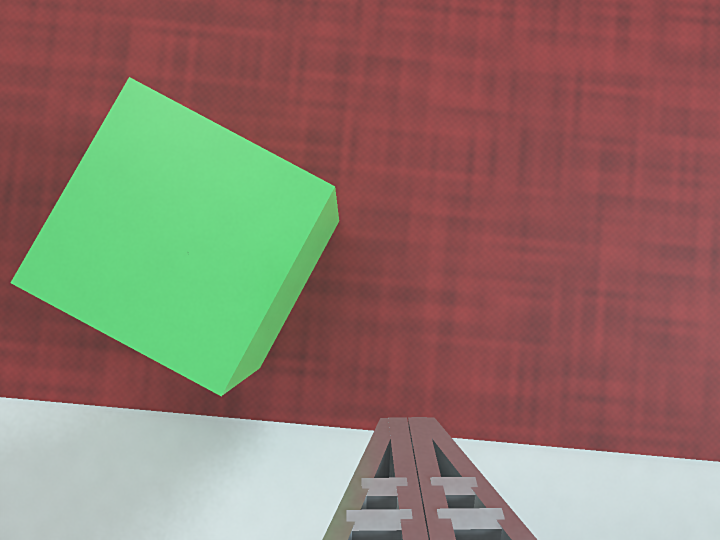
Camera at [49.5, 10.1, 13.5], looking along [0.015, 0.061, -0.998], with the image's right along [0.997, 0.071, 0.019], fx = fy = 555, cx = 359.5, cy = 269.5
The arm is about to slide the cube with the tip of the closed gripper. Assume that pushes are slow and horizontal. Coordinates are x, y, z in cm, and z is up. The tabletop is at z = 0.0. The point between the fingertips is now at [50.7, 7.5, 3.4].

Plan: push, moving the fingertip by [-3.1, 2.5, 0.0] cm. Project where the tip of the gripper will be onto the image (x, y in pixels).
[241, 294]

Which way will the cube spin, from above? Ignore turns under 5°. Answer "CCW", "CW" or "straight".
straight
